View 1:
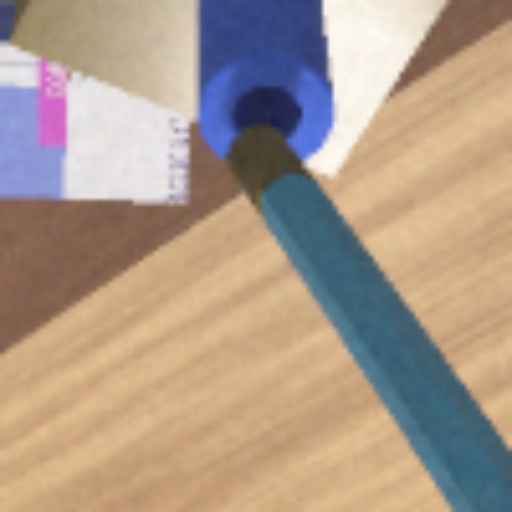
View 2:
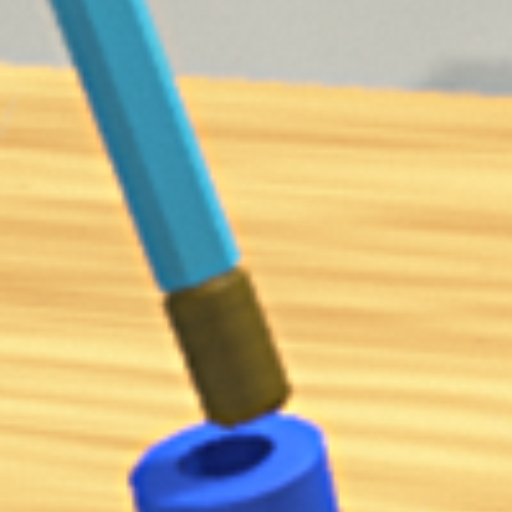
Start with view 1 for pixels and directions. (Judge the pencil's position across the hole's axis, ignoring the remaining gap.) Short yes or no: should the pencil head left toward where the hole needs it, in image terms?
No

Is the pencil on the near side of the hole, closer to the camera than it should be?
No

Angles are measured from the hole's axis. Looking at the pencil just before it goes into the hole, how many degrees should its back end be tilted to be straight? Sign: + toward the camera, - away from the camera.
-3.3°

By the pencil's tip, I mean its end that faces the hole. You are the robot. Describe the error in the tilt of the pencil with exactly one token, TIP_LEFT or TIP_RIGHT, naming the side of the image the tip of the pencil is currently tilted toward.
TIP_LEFT

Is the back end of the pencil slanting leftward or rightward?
It slants rightward.
